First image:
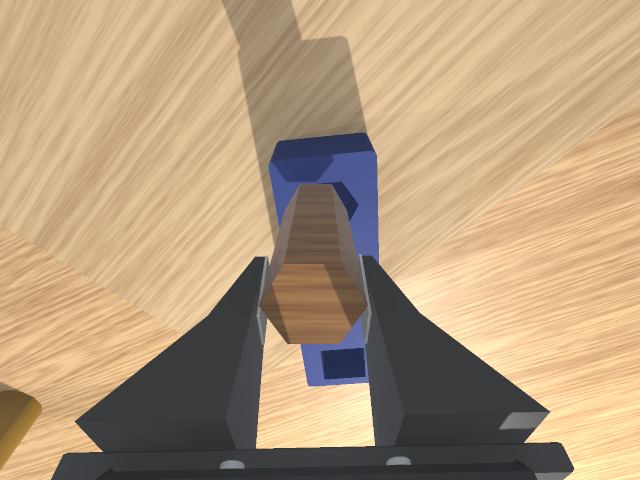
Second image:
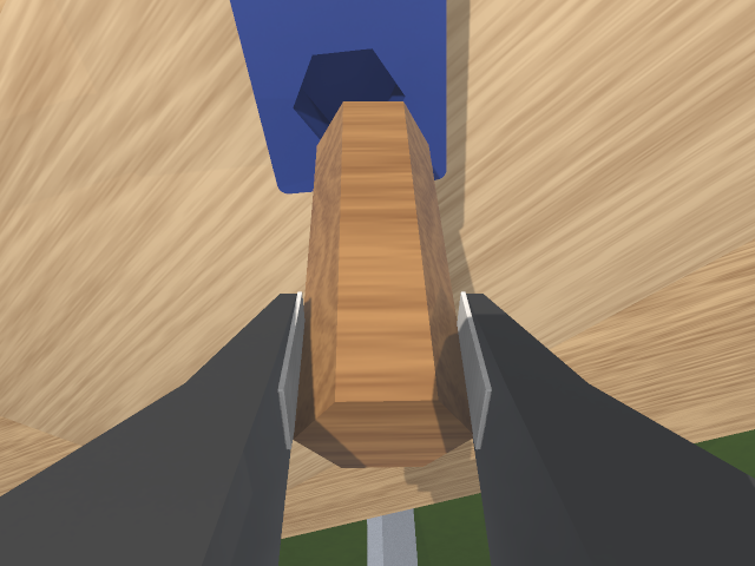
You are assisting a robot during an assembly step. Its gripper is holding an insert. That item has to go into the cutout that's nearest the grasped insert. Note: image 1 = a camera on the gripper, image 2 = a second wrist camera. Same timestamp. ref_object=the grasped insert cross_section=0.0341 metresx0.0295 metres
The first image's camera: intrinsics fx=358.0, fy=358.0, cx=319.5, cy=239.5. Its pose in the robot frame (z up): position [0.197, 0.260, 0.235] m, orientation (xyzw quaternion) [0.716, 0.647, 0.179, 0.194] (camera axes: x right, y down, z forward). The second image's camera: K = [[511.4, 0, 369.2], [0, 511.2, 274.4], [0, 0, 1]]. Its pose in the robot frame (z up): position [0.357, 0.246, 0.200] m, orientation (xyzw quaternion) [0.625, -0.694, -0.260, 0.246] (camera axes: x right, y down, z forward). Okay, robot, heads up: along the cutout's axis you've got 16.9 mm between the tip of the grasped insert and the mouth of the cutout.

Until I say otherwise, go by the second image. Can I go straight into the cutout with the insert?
Not yet. Swing the insert's rear end 7° to the near side, pivoting on its leading end. Twist it 6° counterclockwise, as seen from its rear end. Shift the insert 7 mm left and 6 mm to the near side. Then guide it straight in.
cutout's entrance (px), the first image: [328, 207]
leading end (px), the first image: [315, 210]
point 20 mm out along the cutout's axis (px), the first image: [329, 223]
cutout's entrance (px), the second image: [348, 102]
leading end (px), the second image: [372, 145]
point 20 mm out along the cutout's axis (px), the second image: [347, 130]
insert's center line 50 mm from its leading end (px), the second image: [377, 267]
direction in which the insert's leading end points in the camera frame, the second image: [-0.02, -0.76, 0.65]
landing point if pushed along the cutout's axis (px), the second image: [371, 120]
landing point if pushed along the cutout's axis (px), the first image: [315, 197]

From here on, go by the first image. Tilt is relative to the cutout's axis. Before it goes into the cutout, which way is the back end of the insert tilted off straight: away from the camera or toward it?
The back end is tilted 7° toward the camera.

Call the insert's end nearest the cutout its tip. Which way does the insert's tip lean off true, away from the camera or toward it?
Away
